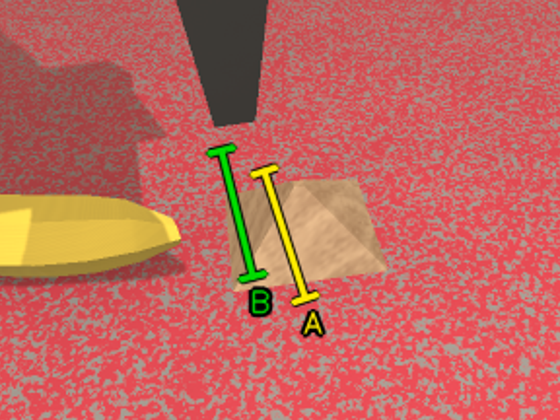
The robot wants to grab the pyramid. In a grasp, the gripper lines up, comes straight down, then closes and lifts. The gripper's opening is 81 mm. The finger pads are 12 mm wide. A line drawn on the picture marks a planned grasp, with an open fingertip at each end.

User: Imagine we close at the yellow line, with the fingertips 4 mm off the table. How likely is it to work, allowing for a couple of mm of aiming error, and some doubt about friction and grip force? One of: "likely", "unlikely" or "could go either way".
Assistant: unlikely
